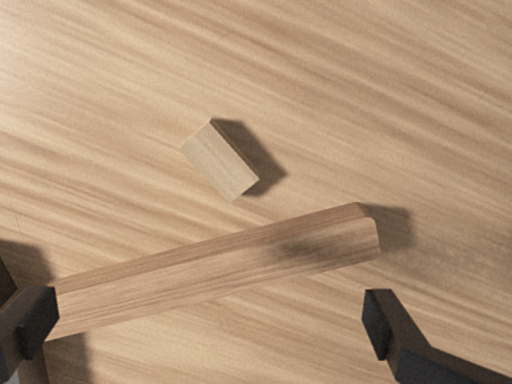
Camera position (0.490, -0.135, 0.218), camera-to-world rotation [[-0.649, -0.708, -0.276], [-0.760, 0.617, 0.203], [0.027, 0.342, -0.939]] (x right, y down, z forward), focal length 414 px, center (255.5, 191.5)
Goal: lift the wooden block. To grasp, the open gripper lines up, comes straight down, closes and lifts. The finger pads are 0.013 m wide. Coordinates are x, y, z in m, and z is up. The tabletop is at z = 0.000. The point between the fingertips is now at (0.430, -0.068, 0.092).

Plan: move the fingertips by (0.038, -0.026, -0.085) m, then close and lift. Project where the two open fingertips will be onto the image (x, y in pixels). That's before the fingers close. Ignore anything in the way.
(104, 127) and (317, 131)

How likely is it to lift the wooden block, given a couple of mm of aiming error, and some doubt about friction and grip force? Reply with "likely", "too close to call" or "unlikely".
unlikely
